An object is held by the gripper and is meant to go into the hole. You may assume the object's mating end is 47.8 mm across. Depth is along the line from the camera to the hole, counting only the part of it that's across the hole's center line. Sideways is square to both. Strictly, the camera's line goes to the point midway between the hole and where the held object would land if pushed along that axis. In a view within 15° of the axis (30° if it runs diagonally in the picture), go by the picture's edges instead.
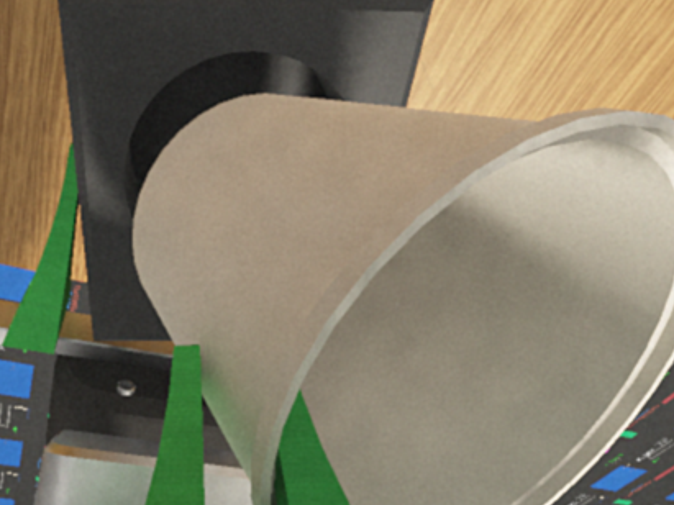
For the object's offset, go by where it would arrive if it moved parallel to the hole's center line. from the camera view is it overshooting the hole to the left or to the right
to the left

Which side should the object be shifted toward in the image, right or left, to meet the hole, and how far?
Right, 0.9 mm

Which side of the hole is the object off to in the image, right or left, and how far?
Left, 0.9 mm

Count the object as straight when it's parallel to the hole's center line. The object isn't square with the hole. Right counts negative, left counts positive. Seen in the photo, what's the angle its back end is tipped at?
-20°

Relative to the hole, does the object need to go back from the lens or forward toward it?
Forward toward the lens, 2.7 mm.

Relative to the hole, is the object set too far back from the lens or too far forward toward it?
Too far back from the lens, 2.7 mm.
